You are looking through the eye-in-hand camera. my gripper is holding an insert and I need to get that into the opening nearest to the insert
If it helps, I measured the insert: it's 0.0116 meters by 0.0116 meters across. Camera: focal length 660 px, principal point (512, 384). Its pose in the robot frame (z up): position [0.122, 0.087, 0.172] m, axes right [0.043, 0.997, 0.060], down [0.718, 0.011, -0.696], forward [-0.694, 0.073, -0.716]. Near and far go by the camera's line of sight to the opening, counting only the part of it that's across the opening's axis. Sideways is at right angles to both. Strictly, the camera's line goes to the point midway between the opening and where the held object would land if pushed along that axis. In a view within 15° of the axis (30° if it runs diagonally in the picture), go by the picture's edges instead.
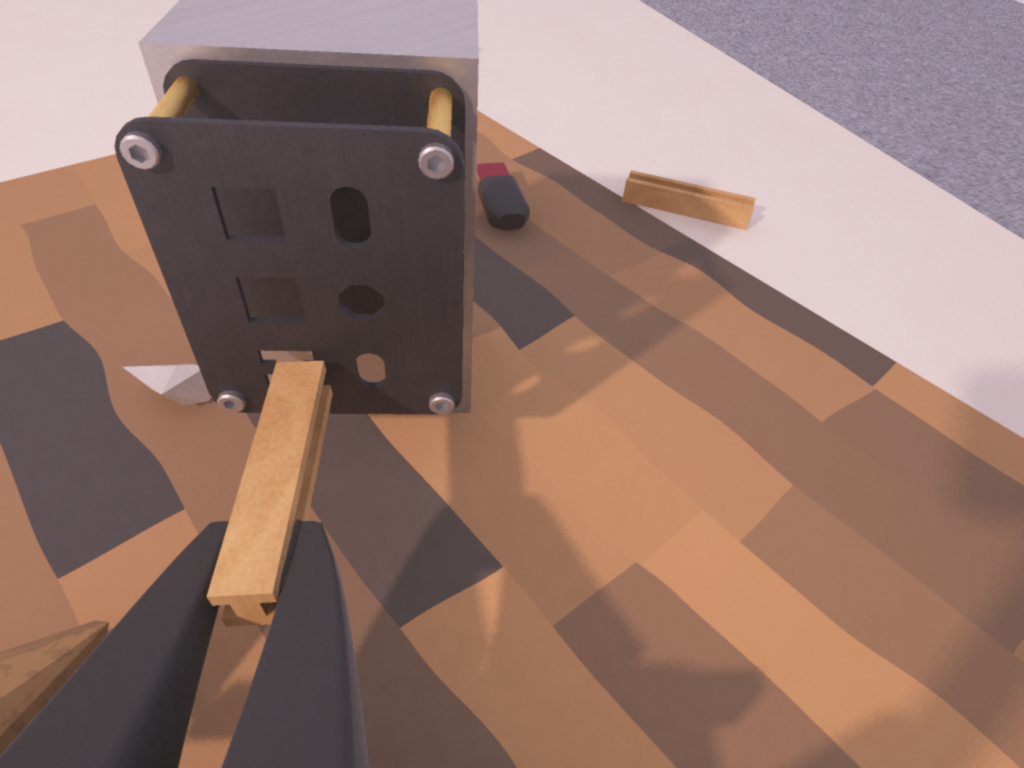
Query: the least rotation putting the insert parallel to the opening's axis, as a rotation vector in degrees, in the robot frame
[0, 2, -1]
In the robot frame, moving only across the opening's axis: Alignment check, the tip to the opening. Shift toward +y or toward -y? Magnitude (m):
-y, 0.0044 m
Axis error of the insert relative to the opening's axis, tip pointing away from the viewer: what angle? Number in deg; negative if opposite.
+2.2
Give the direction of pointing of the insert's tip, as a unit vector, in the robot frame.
[-1.00, -0.01, -0.04]
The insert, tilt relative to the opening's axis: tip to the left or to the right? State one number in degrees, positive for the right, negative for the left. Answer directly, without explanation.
0.0
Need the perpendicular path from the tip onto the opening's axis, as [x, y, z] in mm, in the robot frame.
[0.0, -4.4, 0.3]
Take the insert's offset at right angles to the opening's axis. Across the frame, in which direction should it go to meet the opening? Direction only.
left
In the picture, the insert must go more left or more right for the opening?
More left
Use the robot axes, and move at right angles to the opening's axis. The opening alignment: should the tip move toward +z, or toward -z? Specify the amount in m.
+z, 0.0003 m
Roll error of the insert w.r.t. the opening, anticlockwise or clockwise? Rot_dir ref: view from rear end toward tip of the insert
Anticlockwise
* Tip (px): (305, 378)
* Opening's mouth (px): (289, 369)
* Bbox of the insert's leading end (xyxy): [278, 360, 331, 395]
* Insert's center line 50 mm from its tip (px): (263, 551)
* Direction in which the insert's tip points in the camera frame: [-0.06, -0.69, 0.72]
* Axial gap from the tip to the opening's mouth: 0.0027 m
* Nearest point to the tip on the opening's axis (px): (287, 377)
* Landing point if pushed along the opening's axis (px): (306, 371)
